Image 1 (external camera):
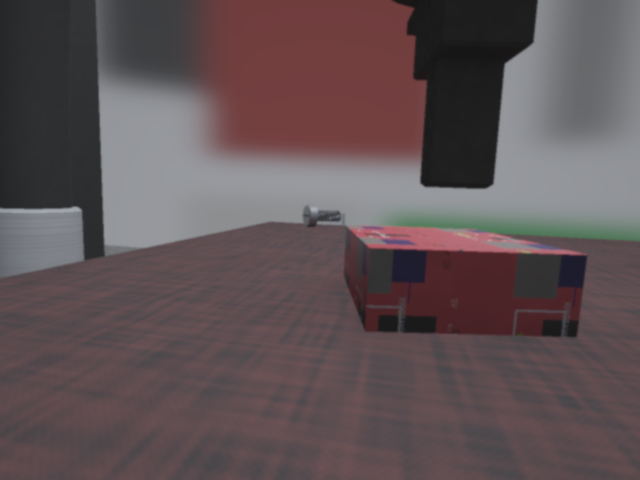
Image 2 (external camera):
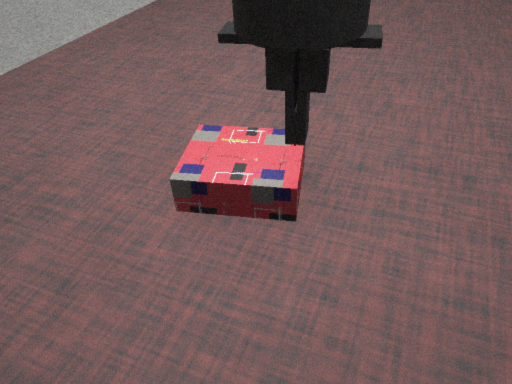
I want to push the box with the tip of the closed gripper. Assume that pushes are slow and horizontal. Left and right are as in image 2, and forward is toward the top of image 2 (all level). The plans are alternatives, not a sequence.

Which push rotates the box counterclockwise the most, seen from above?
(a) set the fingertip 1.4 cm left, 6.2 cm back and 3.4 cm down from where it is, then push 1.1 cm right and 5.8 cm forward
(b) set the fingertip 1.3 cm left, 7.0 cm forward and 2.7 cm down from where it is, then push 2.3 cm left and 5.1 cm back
(a)
